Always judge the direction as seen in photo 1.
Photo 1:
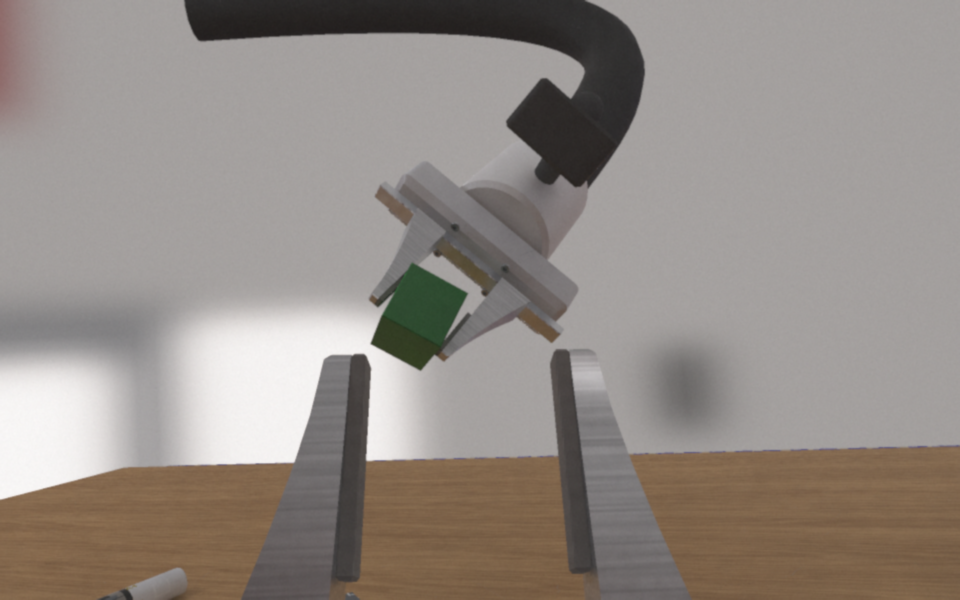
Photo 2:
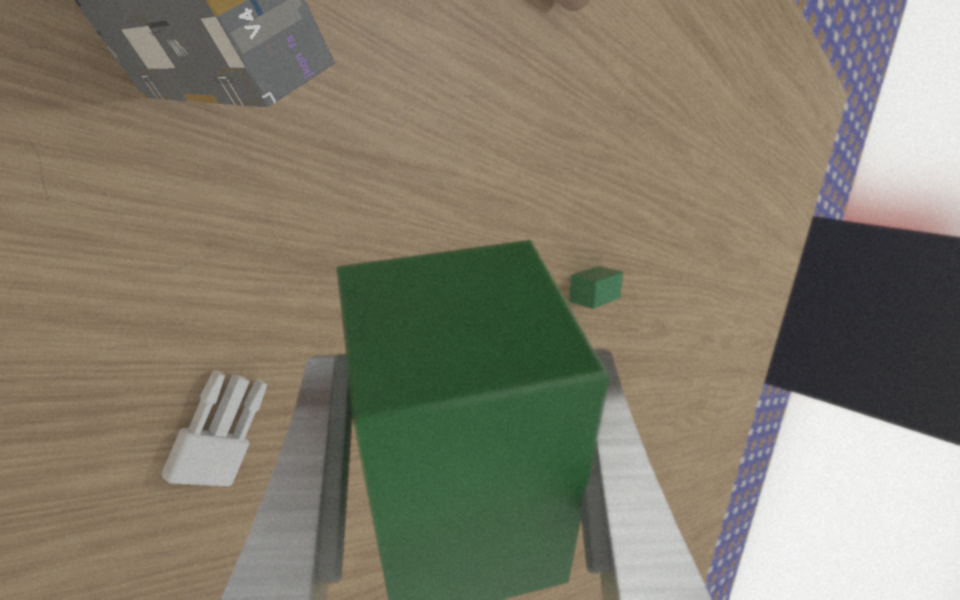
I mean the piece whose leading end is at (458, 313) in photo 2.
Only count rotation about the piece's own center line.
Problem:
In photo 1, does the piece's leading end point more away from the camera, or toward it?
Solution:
toward

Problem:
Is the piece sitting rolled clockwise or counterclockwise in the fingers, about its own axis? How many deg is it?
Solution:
12 deg counterclockwise
